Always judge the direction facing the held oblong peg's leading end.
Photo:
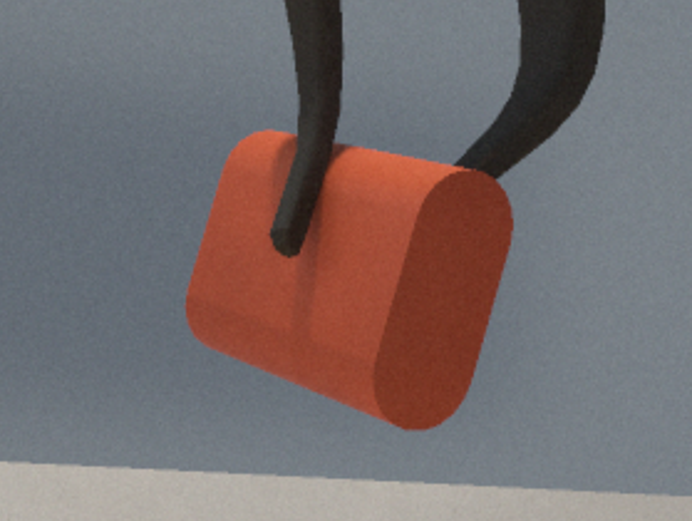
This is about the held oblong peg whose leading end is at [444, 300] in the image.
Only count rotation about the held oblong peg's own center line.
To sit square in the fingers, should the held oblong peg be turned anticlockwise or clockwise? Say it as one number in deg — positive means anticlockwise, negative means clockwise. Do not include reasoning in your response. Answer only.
-18
